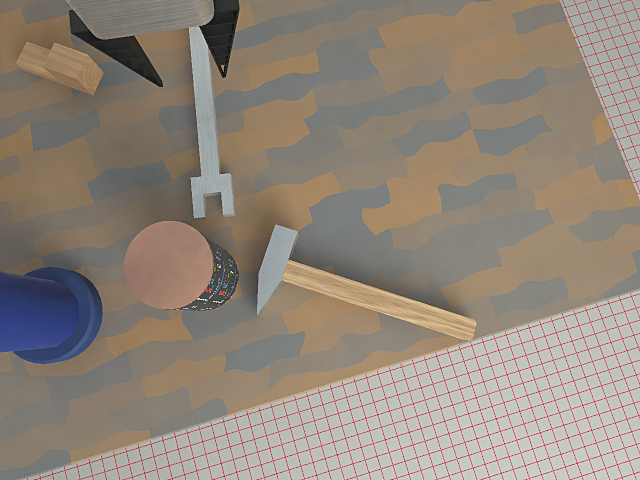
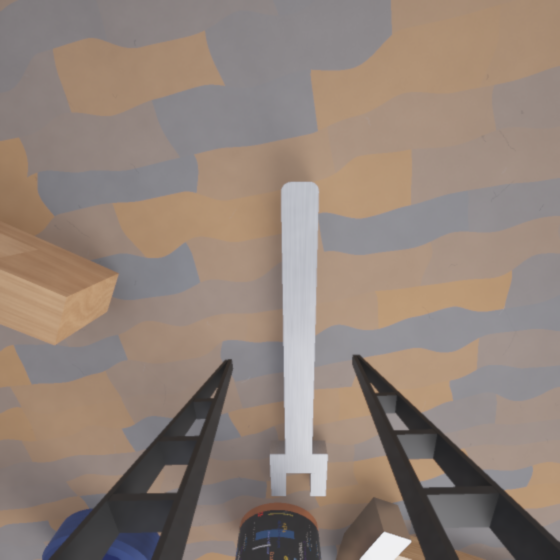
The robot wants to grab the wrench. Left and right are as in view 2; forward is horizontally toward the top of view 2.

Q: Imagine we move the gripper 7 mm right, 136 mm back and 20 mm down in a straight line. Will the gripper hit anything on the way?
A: No.
